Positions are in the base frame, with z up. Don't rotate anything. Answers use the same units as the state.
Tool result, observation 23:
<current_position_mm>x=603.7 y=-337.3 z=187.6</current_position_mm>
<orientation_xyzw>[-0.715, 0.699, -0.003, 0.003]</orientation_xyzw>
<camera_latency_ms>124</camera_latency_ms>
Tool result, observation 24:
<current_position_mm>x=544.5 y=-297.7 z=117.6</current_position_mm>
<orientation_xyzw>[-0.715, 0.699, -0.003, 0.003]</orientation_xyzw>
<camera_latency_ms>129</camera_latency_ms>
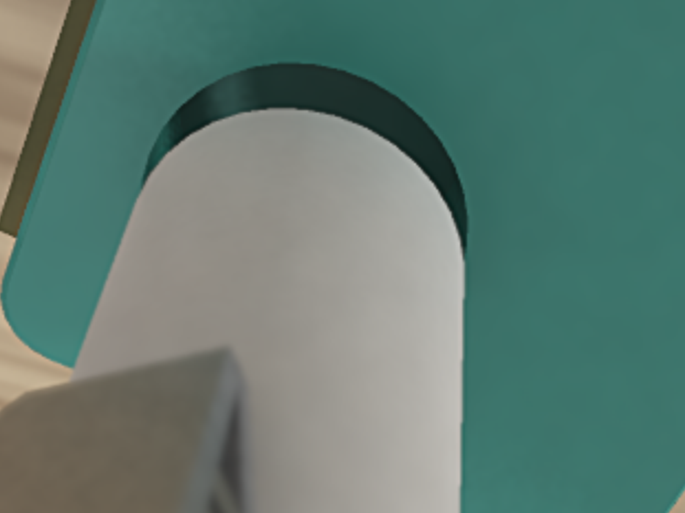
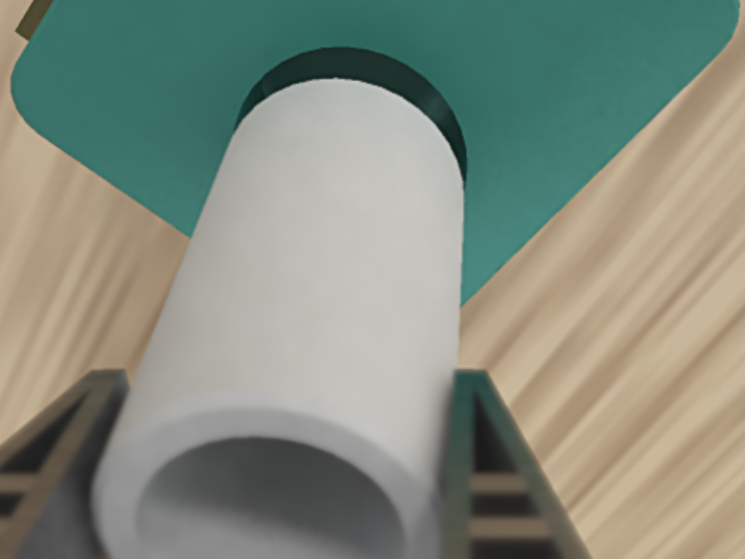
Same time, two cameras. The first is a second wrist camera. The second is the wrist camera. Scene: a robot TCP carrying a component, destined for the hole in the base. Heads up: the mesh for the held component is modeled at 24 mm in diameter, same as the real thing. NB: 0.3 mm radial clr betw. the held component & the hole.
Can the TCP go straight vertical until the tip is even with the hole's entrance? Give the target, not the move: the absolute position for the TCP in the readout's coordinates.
x=544.5 y=-297.7 z=110.2

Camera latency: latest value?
129 ms

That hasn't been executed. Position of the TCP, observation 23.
x=603.7 y=-337.3 z=187.6

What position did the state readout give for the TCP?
x=544.5 y=-297.7 z=117.6

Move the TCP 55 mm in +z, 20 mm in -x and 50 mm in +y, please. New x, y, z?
x=524.5 y=-247.7 z=172.6
